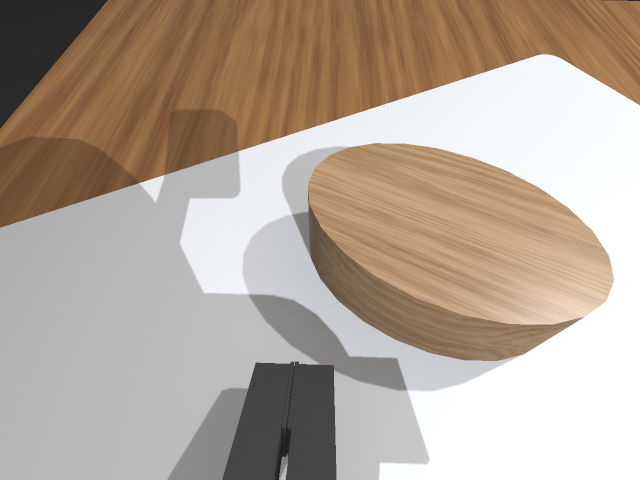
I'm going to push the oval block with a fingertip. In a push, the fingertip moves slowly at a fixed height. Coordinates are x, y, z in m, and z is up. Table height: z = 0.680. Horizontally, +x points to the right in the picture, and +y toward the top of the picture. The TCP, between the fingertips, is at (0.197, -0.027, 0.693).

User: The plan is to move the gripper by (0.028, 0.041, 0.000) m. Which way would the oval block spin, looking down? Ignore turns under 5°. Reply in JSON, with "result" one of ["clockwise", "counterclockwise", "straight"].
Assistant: {"result": "clockwise"}
